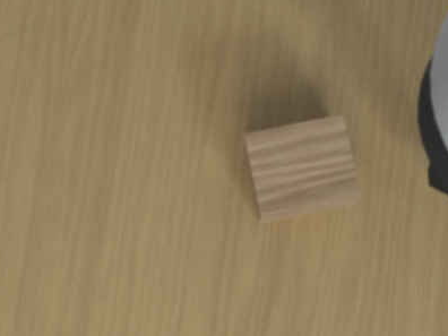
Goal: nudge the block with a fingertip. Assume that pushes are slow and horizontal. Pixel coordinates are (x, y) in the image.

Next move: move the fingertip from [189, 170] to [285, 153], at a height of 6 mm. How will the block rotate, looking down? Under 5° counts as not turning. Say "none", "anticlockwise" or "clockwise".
clockwise
